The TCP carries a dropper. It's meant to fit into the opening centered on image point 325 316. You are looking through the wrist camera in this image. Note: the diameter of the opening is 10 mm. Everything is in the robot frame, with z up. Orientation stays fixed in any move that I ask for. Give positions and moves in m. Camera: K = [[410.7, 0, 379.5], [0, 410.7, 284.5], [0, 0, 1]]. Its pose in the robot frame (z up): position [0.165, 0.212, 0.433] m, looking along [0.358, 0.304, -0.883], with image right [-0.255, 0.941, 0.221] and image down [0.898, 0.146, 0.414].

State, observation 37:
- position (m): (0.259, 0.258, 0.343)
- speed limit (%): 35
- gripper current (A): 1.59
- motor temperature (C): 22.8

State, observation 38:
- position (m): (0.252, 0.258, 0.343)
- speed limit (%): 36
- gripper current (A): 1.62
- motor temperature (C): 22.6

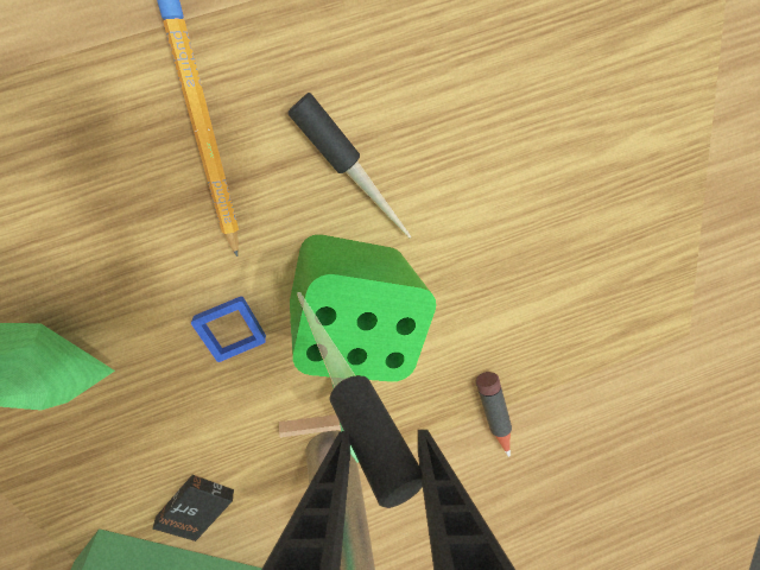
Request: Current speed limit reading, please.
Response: 36%
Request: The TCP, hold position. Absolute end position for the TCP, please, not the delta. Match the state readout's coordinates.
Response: (0.252, 0.258, 0.343)
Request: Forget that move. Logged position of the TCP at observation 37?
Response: (0.259, 0.258, 0.343)
